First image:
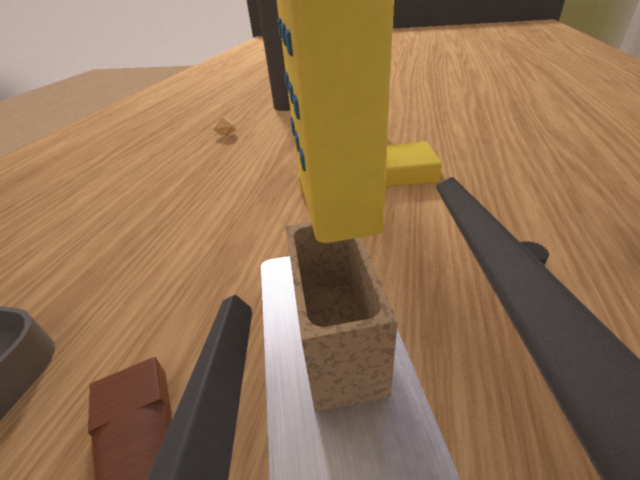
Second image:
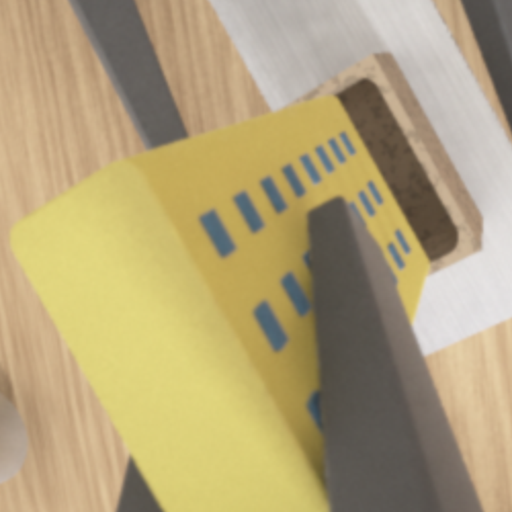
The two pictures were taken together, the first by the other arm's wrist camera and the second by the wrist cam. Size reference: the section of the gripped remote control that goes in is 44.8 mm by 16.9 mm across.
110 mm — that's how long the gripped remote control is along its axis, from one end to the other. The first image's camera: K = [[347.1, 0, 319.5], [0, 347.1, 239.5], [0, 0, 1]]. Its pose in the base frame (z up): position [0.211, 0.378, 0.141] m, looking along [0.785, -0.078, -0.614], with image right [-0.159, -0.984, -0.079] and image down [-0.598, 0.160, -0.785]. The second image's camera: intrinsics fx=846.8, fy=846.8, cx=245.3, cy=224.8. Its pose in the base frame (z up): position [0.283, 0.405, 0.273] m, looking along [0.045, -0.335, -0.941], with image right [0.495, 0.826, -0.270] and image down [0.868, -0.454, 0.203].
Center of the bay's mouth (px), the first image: (331, 265)
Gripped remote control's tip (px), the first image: (334, 193)
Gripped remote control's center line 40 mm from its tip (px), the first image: (324, 35)
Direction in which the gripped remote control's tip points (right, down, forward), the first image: [0.08, 0.78, 0.62]
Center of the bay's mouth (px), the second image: (378, 179)
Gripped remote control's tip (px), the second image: (350, 198)
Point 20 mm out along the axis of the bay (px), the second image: (367, 192)
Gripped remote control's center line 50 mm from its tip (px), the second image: (302, 250)
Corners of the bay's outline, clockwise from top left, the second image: (291, 114), (368, 69), (466, 245), (387, 284)
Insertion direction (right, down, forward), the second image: [0.27, -0.20, 0.94]
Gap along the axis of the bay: 29.0 mm
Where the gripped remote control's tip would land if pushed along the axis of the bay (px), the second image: (368, 178)
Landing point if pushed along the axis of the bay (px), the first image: (338, 267)
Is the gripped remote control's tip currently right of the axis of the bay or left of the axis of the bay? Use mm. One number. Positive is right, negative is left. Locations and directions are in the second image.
-2.6
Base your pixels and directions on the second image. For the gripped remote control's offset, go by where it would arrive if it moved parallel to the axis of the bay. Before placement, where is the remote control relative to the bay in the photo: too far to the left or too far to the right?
It's too far to the left.
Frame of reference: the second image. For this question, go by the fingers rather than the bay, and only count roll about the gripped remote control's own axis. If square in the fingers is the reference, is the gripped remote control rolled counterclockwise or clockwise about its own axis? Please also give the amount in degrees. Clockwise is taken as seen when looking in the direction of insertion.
0°
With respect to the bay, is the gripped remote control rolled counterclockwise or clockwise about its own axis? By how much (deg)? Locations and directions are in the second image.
0°
